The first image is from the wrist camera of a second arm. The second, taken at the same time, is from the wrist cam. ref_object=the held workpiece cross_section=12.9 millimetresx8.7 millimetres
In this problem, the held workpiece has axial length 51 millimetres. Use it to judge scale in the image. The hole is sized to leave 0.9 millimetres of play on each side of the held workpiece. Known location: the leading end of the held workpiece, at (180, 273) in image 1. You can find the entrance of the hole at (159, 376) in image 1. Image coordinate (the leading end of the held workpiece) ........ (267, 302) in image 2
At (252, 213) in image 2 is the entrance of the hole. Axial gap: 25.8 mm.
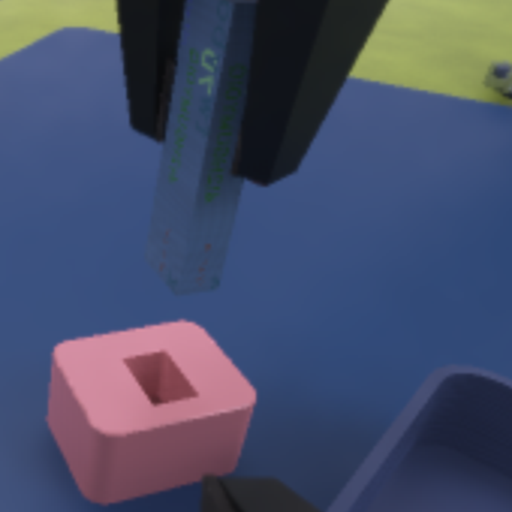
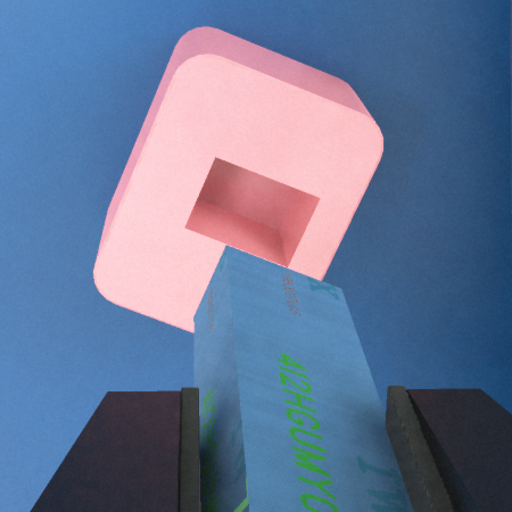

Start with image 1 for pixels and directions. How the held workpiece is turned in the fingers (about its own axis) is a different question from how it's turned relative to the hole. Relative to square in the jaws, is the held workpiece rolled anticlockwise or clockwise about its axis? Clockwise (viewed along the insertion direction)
clockwise
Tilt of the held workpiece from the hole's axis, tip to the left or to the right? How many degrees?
0°
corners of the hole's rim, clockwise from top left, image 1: (121, 358), (165, 350), (199, 396), (153, 406)
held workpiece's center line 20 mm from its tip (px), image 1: (199, 178)
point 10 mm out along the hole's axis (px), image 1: (167, 339)
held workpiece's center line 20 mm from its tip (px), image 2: (285, 411)
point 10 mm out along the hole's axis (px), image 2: (257, 243)
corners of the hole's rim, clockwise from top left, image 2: (215, 156), (320, 198), (287, 267), (184, 227)
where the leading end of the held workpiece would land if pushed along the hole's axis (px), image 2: (252, 212)
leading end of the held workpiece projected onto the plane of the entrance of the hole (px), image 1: (159, 376)
